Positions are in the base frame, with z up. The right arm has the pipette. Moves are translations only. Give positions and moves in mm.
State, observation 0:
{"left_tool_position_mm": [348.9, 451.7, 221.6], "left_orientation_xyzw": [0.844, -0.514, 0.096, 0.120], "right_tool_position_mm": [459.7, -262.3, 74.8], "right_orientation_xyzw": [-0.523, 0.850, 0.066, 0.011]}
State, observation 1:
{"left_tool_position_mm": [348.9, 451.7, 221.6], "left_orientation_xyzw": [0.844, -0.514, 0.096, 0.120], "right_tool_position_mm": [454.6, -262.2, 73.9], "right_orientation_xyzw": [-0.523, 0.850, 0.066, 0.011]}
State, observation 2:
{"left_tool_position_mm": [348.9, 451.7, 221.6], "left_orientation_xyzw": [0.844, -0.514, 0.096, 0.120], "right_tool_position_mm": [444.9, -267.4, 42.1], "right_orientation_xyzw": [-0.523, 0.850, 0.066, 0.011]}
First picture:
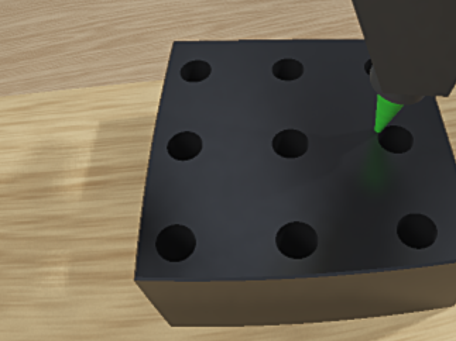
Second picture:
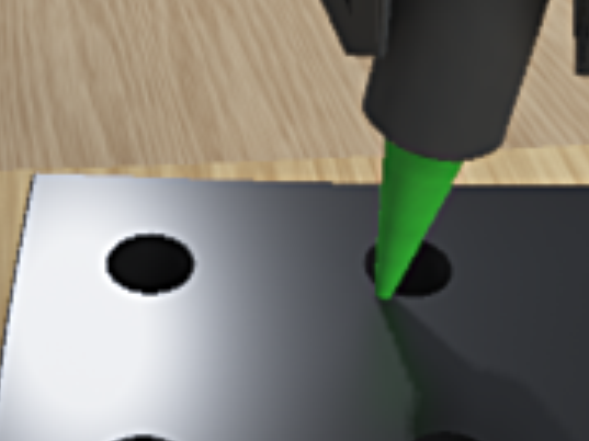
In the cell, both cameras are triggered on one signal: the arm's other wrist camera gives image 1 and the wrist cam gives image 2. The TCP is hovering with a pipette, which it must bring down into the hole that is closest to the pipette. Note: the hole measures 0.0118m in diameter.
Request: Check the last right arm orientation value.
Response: [-0.523, 0.850, 0.066, 0.011]
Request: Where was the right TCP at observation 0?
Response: [459.7, -262.3, 74.8]
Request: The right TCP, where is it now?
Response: [444.9, -267.4, 42.1]
